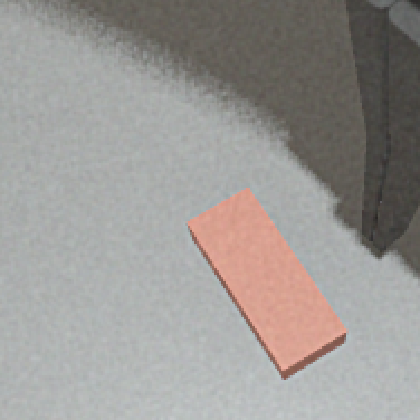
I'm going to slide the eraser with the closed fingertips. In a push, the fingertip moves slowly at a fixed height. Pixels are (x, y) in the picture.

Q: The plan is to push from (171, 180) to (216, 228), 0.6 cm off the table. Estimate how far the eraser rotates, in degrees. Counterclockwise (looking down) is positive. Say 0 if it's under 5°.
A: 0
